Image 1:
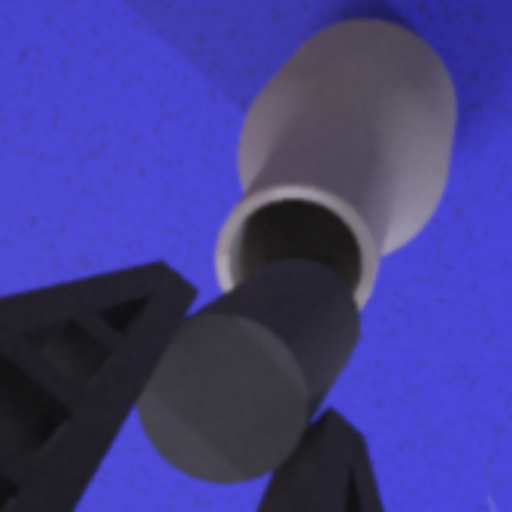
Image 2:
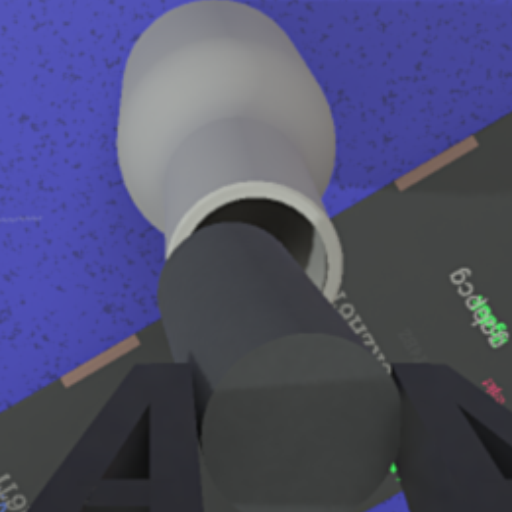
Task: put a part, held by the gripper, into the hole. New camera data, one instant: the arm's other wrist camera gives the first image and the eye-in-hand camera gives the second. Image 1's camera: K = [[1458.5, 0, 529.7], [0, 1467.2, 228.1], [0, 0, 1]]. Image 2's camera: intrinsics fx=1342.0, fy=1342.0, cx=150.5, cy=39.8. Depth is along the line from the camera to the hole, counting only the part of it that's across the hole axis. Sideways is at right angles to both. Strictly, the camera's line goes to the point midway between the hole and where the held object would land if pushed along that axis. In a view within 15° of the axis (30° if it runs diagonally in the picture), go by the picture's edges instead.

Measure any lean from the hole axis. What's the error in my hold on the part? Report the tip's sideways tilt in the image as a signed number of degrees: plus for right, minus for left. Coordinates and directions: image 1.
7°

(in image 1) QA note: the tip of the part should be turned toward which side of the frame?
Left

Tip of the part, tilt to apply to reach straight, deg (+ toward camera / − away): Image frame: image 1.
3°

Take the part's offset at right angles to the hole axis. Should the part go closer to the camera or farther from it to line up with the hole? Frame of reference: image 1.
Closer

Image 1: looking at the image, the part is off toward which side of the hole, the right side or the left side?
the right side

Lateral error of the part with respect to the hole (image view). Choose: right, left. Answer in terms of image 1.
Right
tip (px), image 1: (297, 321)
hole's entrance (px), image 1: (295, 263)
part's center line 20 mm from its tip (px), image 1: (253, 366)
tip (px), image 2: (227, 290)
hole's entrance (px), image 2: (254, 267)
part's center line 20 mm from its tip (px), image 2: (270, 370)
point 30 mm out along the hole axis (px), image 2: (280, 378)
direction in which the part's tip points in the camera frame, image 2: [-0.13, -0.17, 0.98]
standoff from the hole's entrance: 11.3 mm
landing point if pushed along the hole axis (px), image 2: (221, 255)
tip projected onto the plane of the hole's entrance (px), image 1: (310, 291)

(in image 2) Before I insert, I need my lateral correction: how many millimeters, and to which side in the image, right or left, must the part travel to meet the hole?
3.3 mm, right

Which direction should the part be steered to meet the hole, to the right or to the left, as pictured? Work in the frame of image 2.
It should be steered to the right.
